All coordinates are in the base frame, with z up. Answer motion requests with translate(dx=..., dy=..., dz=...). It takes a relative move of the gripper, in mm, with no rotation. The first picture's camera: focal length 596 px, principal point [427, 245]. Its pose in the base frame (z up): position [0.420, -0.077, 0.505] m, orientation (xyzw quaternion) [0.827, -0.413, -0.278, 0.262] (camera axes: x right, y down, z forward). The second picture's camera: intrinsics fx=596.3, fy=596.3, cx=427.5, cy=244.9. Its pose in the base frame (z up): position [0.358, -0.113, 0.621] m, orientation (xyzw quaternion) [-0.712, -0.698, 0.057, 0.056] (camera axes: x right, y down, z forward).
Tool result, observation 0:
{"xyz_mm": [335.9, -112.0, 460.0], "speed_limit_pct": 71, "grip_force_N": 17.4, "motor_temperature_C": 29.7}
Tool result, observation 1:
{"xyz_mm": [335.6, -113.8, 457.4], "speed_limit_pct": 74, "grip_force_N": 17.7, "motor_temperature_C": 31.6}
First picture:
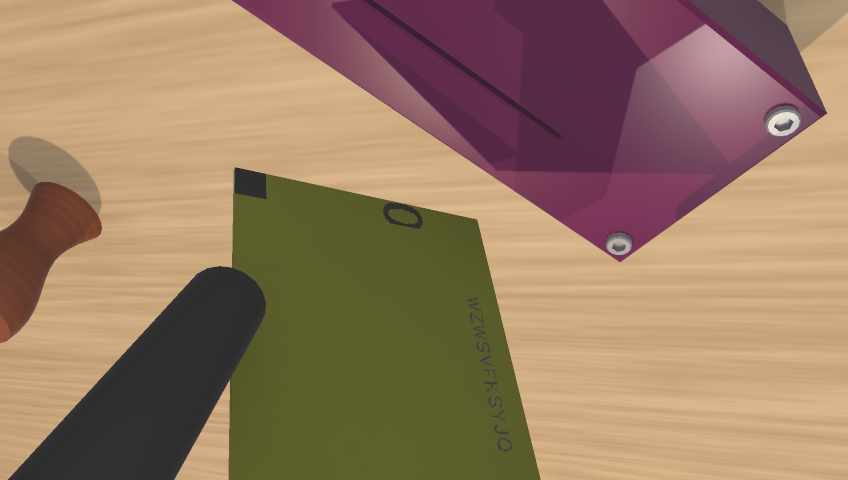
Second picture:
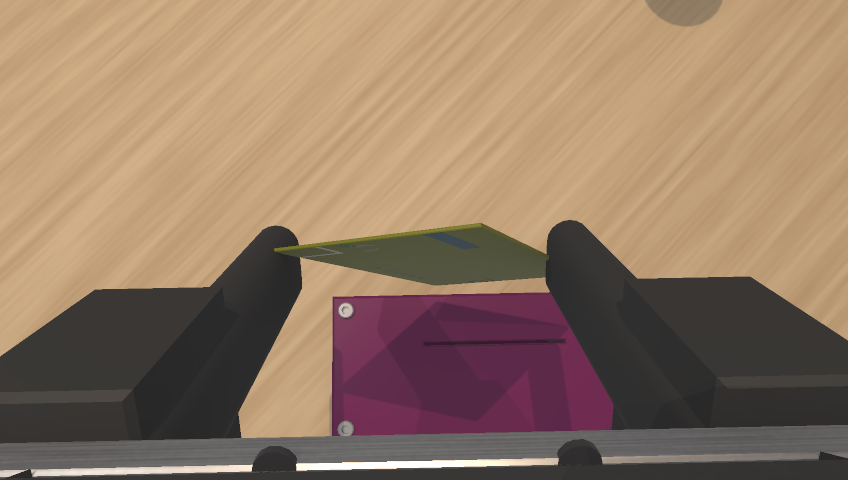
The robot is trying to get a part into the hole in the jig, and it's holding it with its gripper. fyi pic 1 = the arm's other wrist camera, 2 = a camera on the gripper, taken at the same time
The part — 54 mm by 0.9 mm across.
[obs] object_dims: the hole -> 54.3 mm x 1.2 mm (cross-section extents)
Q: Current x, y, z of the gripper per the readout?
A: [335.6, -113.8, 457.4]
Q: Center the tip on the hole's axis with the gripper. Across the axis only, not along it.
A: translate(dx=21.6, dy=-1.8, dz=0.0)
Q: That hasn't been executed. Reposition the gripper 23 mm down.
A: translate(dx=0.0, dy=0.0, dz=-23.0)
